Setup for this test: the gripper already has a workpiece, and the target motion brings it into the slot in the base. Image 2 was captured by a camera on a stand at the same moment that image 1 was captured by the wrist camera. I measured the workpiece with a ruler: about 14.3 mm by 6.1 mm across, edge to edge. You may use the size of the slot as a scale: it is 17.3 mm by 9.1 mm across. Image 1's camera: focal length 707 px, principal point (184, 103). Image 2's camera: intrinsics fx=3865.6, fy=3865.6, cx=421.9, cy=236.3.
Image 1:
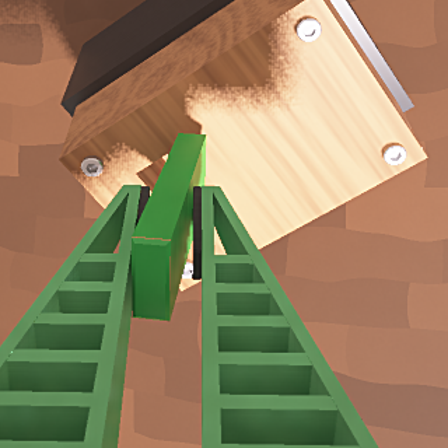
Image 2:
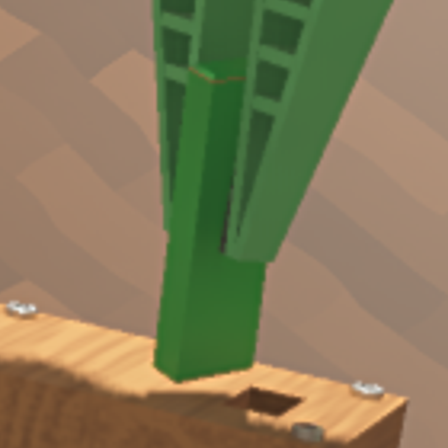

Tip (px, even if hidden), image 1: (192, 163)
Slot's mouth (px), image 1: (173, 189)
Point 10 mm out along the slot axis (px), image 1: (172, 215)
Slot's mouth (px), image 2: (264, 401)
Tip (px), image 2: (202, 371)
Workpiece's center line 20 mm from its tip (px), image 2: (218, 247)
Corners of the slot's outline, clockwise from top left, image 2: (220, 404), (251, 385), (307, 399), (278, 417)
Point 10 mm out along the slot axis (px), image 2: (276, 337)
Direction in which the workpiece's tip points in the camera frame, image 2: [-0.14, 0.92, 0.36]
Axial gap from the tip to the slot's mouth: 4 mm
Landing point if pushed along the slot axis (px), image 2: (198, 393)
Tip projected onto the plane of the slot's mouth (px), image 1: (192, 155)
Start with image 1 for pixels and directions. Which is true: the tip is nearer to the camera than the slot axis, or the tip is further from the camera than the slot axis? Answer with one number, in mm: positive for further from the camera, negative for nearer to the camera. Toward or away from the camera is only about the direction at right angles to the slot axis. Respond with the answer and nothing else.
-10
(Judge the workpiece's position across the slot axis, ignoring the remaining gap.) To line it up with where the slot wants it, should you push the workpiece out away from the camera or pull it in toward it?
Push out
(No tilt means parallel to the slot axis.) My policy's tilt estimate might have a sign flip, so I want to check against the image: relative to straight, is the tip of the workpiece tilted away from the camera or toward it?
The tip is tilted away from the camera.
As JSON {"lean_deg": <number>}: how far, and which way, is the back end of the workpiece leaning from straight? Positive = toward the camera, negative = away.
{"lean_deg": 10}
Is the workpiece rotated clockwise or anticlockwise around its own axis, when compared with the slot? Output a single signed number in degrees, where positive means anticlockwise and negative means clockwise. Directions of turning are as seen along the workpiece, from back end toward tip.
-36
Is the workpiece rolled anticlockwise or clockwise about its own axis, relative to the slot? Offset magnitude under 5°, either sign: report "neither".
Clockwise
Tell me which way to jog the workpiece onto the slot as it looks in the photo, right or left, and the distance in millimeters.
Left, 4 millimeters
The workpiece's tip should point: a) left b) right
a
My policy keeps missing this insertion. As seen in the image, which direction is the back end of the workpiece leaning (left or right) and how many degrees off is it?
Left, 8 degrees
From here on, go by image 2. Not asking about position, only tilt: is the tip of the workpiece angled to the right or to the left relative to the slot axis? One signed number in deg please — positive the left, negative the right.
-3
